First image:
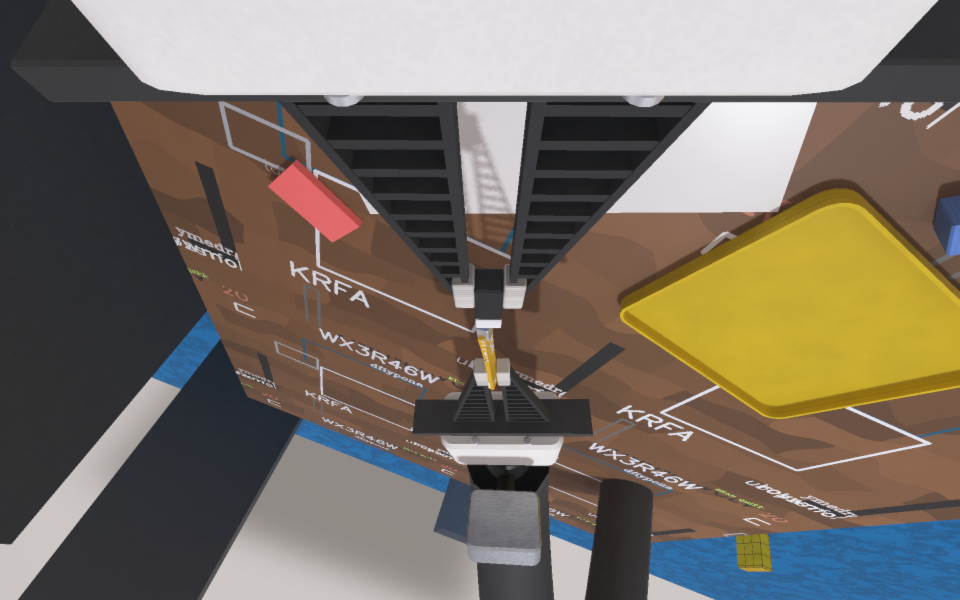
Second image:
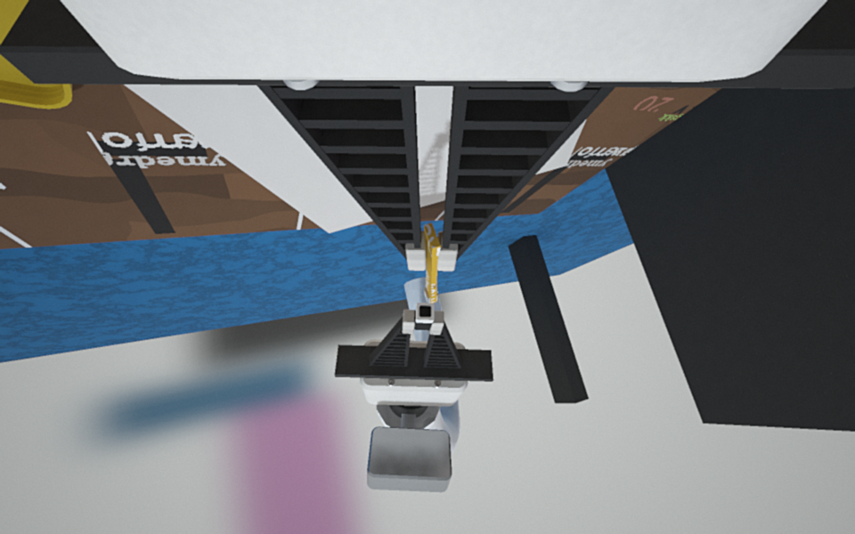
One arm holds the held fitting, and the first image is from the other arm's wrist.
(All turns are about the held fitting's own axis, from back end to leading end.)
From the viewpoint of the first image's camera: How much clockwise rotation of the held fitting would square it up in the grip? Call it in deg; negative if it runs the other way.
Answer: -19

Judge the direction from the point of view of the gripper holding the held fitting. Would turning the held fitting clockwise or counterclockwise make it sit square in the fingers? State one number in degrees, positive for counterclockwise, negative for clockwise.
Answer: -19

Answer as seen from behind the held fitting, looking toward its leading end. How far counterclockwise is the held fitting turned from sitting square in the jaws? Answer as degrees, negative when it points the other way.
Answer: 19

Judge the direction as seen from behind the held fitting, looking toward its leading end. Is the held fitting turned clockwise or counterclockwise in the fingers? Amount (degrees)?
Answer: 19 degrees counterclockwise
